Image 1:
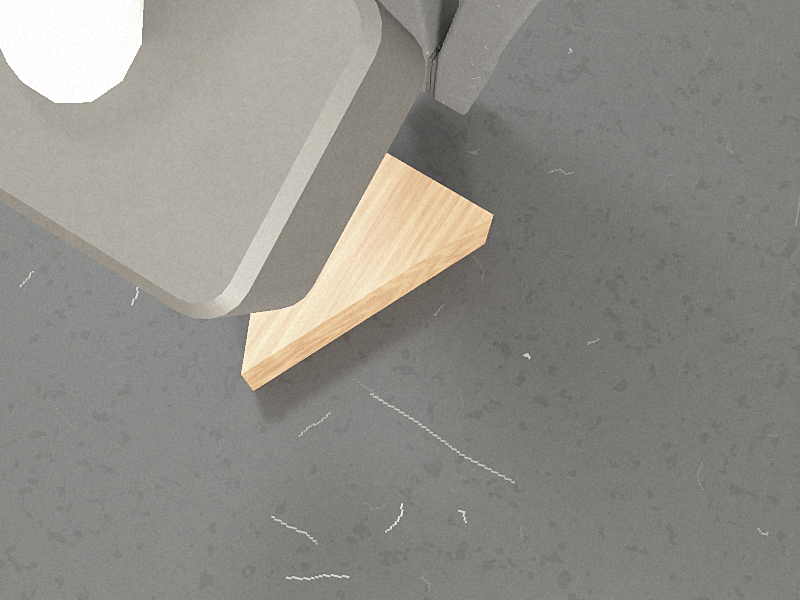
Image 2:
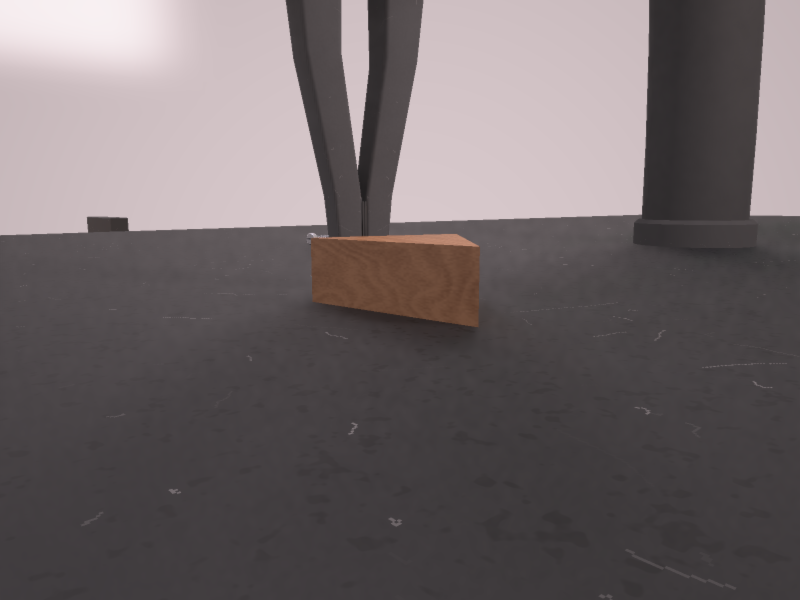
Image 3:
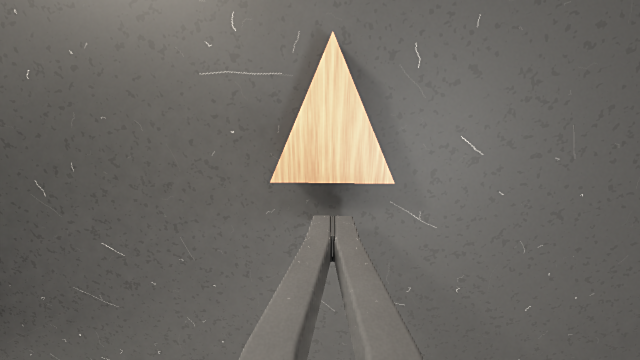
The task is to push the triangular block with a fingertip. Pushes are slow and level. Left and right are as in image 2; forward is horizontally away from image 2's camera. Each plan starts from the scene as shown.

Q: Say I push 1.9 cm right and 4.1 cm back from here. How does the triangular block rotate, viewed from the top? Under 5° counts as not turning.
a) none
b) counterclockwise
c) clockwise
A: a

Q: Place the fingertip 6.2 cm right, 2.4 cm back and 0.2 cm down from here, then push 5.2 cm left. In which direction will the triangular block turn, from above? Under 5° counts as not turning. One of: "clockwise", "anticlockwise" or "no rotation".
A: anticlockwise

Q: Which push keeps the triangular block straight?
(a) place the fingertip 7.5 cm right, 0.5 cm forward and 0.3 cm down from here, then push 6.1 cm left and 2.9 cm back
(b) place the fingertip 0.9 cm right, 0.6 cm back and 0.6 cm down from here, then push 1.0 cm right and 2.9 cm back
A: (b)
